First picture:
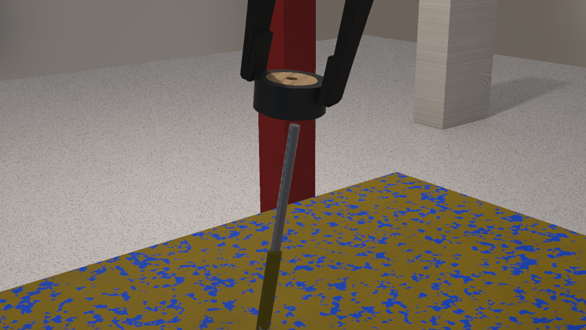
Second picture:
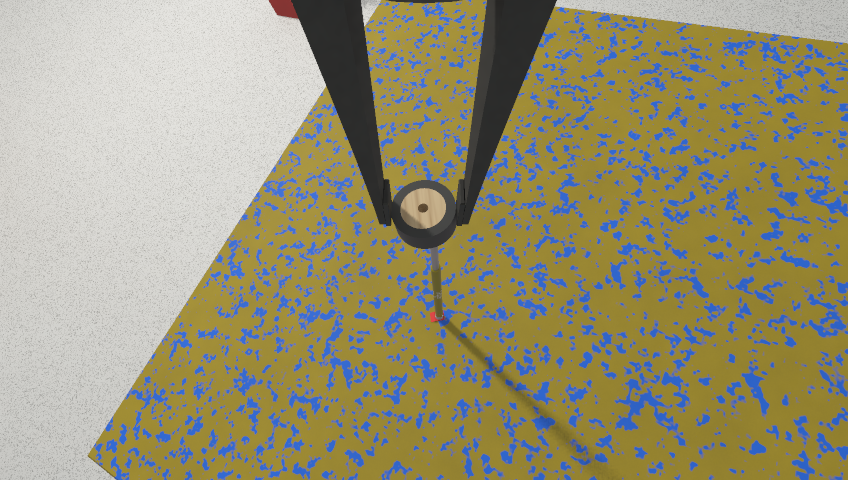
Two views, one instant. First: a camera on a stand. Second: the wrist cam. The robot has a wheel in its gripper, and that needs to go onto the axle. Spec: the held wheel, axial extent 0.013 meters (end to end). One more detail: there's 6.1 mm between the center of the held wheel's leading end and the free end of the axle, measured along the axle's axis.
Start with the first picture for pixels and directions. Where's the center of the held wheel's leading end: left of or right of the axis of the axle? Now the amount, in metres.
Left, 0.0031 m
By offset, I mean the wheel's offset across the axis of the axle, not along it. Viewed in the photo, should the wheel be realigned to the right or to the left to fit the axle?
Right
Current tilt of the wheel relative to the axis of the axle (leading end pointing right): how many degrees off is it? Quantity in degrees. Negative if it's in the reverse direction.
4
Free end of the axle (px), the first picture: [294, 125]
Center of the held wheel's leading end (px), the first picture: [289, 110]
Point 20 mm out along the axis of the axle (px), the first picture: [302, 77]
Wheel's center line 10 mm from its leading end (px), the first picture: [291, 85]
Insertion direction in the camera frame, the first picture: [-0.15, 0.92, 0.36]
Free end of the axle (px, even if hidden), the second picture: [432, 223]
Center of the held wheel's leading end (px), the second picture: [426, 221]
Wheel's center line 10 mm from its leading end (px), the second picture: [423, 211]
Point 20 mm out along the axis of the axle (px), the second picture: [430, 201]
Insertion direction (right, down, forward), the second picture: [0.05, 0.43, 0.90]
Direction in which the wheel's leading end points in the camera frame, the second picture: [0.12, 0.41, 0.91]
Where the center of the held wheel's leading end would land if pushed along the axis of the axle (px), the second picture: [426, 227]
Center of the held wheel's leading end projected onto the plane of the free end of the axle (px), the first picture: [287, 124]
